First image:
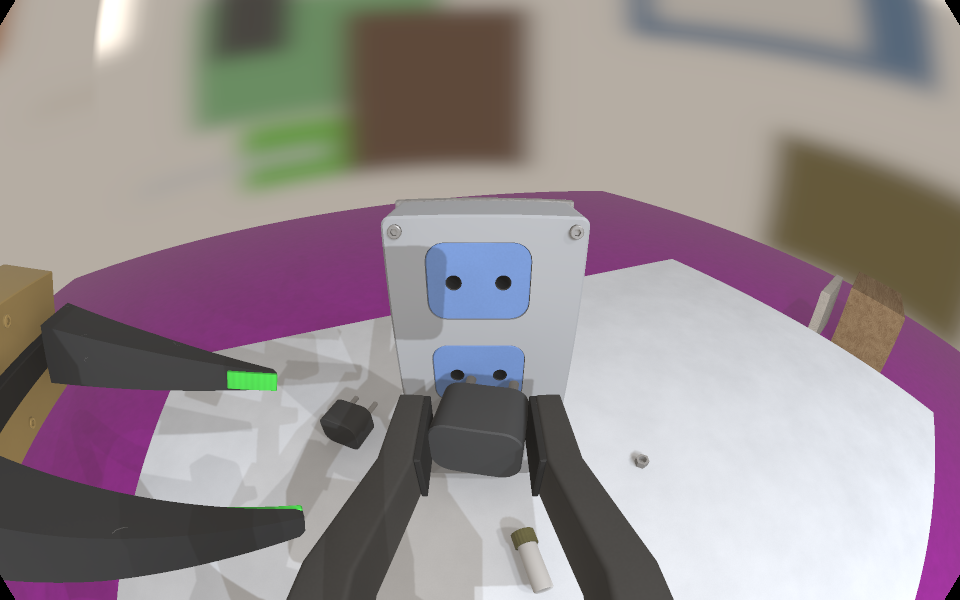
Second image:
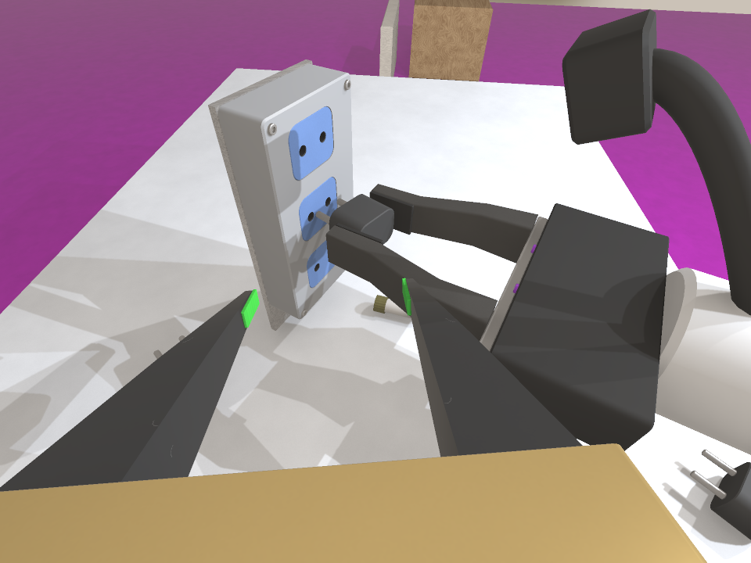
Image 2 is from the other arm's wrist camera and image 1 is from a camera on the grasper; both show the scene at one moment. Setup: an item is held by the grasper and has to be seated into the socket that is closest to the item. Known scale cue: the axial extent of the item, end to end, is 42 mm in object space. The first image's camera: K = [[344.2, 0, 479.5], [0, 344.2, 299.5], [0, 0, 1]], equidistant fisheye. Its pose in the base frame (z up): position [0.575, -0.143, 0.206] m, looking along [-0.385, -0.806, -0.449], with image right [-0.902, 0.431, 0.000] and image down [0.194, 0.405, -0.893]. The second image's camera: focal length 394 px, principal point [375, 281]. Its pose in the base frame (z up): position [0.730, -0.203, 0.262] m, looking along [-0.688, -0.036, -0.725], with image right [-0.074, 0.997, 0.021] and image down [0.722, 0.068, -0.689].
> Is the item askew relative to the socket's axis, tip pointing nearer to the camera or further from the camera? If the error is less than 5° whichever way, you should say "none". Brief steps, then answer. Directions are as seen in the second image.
If it were straight, the item would be seen about 61° from end-on
It's seen about 53° from end-on
Its back end leans 61 - 53 = 8° nearer to the camera, so its tip points further from the camera
Answer: further
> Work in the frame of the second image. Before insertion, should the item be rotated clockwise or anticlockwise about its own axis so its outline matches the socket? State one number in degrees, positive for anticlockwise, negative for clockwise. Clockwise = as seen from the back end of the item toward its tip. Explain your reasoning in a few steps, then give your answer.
Across its tip, its midline runs from [315, 215] to [340, 199]
Matched to the socket, that would run from [315, 215] to [340, 199]
So it's rolled about 0°
Answer: 0
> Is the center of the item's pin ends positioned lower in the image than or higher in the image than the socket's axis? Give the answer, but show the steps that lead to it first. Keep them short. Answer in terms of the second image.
Tip at [328, 207], socket at [319, 209]
Gap along the axis ≈ 2.2 mm
Pushed straight in, it lands at [325, 206]
Its miss has a component of 4.8 px toward the top of the picture
Scale that way ≈ 1.54 px/mm
Offset = 4.8 / 1.54 = 3.1 mm
Answer: higher
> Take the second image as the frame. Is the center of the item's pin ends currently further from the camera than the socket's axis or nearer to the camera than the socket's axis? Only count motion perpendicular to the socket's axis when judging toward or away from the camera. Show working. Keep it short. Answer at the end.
The second image: tip at [328, 207], socket at [319, 209]
The first image: tip at [492, 381], socket at [478, 375]
Let g be the gap along the axis, d the offset away from the second image's camera, and s the offset downward in the second image
s ≈ -3.1 mm
In the second image it looks 4.8 mm out along the axis: 0.86 g + 0.51 d = 4.8
In the first image it looks 6.3 mm across the axis (right is positive): 0.74 d - 0.67 s = 6.3
Solving: g = 2.2 mm, d = 5.7 mm
Answer: further
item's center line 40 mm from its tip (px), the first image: [475, 450]
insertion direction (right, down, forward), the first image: [0.00, -0.45, 0.89]
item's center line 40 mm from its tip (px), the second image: [374, 233]
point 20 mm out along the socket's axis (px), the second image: [345, 219]
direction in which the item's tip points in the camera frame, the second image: [-0.76, -0.48, 0.44]
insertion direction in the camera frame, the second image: [-0.87, -0.37, 0.33]
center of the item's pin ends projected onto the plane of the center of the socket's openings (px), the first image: [492, 377]
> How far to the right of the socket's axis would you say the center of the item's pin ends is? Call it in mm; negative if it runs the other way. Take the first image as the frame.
+6.3
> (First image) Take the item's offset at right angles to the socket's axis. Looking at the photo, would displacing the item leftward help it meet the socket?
Yes
